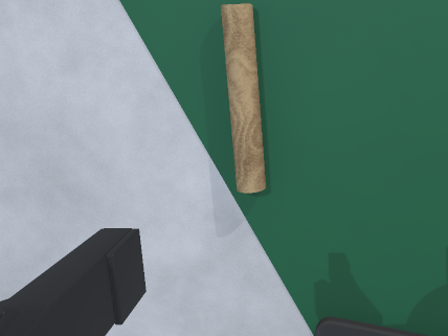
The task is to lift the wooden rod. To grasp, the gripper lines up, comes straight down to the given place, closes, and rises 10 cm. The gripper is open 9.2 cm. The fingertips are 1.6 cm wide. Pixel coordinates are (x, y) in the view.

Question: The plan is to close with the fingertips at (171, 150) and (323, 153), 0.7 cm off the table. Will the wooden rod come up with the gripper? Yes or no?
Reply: Yes
